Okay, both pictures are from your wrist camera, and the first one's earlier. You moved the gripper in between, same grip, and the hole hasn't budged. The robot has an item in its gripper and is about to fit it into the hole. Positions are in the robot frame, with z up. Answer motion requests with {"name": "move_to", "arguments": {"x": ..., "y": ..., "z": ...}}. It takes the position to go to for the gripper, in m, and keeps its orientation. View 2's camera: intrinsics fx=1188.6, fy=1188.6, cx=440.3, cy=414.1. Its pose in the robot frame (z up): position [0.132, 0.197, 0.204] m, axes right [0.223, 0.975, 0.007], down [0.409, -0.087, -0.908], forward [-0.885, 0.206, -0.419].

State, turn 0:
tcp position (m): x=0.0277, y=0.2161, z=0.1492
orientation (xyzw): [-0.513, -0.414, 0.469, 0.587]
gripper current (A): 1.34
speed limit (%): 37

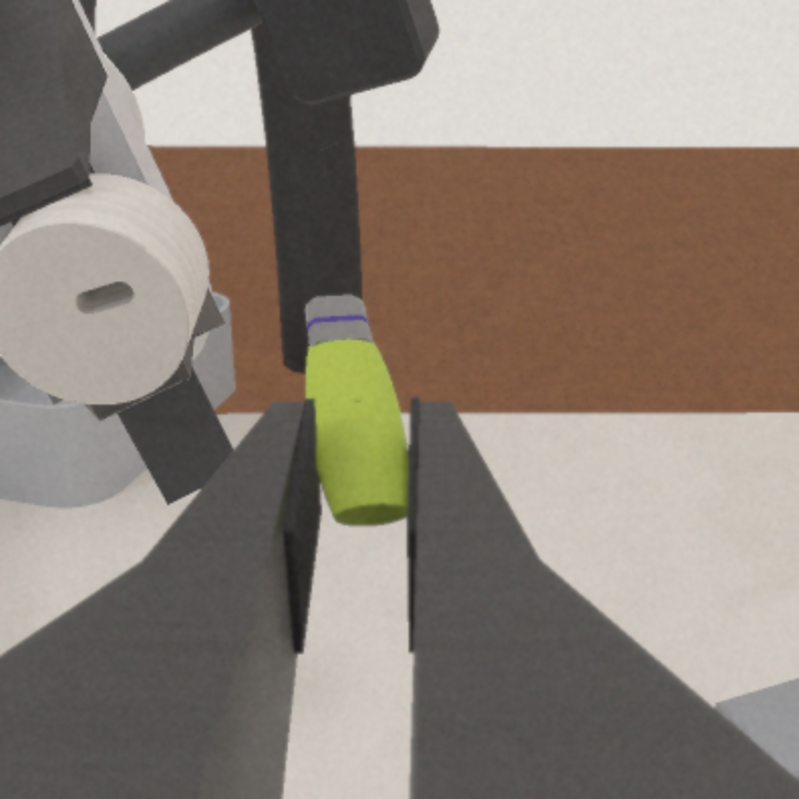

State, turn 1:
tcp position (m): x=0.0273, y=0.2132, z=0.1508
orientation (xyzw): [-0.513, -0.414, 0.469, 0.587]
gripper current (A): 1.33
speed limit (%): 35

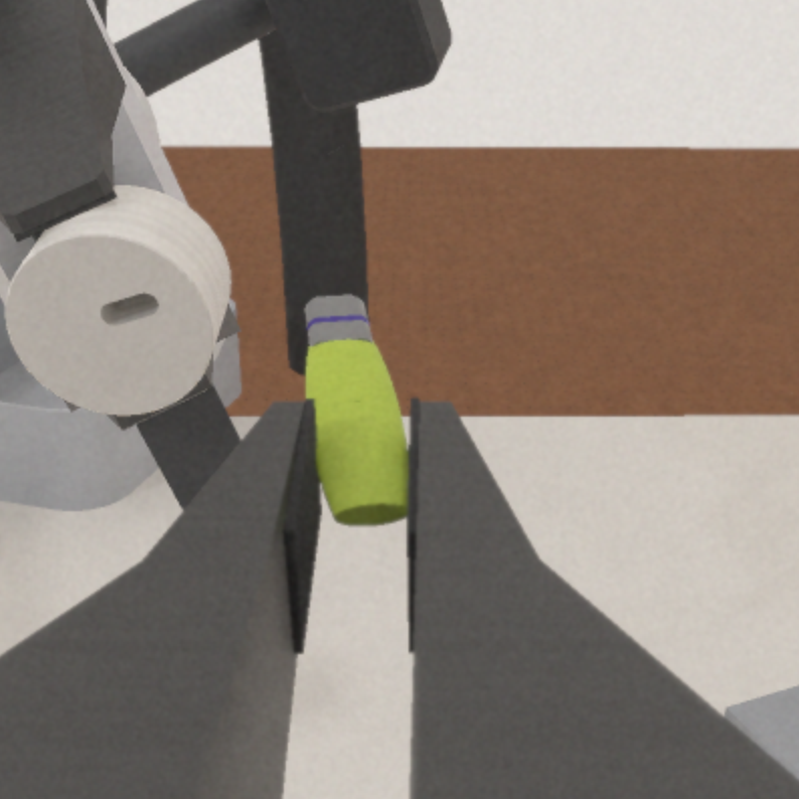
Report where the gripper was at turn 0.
x=0.0277, y=0.2161, z=0.1492
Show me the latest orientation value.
[-0.513, -0.414, 0.469, 0.587]
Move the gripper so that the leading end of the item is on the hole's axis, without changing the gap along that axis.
{"name": "move_to", "arguments": {"x": 0.0214, "y": 0.1877, "z": 0.1489}}
